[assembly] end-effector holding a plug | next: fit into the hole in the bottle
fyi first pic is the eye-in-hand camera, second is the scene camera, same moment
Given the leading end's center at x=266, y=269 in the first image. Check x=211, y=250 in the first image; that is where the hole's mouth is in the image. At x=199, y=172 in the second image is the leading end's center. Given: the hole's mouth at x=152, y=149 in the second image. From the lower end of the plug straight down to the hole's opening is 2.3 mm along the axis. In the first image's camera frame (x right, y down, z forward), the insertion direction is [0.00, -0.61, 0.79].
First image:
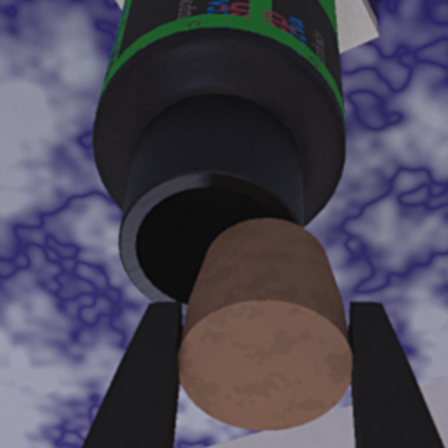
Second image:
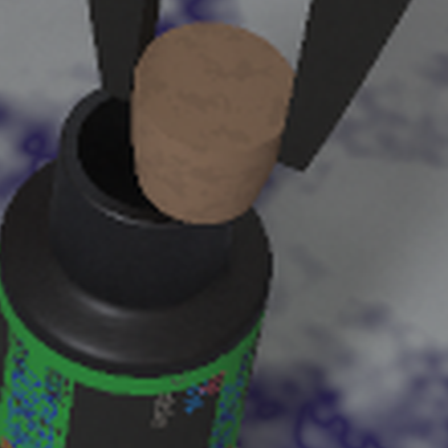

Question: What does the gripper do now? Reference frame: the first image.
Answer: Shift the plug 9.5 mm to the left and 1.8 mm toward the viewer. Then guide it straight in.
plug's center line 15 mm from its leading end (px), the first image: x=265, y=327
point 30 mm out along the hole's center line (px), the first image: x=201, y=370
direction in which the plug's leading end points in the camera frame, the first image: [0.00, -0.61, 0.79]
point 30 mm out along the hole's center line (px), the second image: x=169, y=44
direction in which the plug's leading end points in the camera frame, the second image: [0.05, 0.64, 0.77]
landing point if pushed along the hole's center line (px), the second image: x=197, y=180
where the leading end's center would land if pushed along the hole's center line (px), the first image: x=266, y=261
